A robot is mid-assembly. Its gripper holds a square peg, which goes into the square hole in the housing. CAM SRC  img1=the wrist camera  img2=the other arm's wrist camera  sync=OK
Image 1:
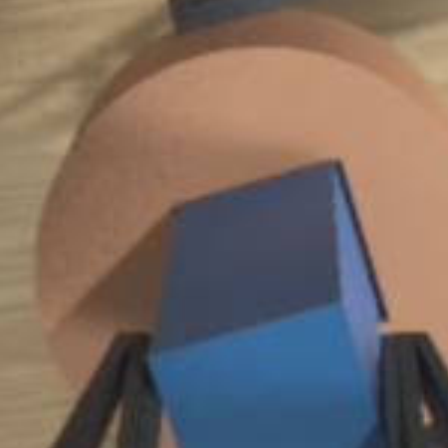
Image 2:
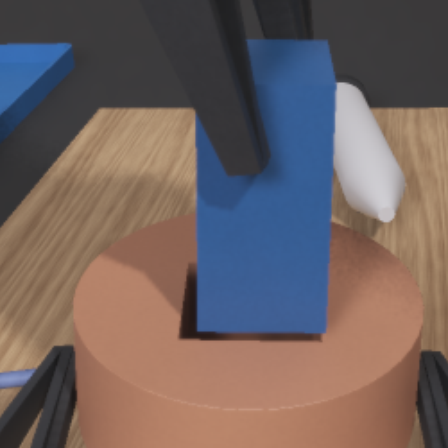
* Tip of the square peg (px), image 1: (277, 253)
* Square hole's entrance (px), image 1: (281, 264)
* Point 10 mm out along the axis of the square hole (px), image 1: (279, 301)
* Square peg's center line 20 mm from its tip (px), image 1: (275, 330)
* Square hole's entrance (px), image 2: (250, 299)
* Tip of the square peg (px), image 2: (262, 295)
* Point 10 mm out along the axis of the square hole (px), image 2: (252, 242)
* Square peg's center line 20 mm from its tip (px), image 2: (263, 178)
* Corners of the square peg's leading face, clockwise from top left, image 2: (205, 261), (319, 262), (326, 333), (197, 331)
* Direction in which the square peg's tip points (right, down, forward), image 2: [-0.02, 0.95, 0.31]
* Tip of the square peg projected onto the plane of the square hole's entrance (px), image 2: (261, 300)
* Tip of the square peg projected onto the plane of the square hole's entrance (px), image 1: (278, 250)
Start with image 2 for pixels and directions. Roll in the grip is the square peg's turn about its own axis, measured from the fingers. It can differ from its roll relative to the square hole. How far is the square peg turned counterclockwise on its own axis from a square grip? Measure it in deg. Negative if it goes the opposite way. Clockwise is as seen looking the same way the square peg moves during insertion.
17
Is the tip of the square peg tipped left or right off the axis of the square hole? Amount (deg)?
0°
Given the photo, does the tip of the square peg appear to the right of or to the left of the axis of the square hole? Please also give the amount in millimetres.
1.7 mm right
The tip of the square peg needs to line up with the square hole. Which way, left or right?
Left
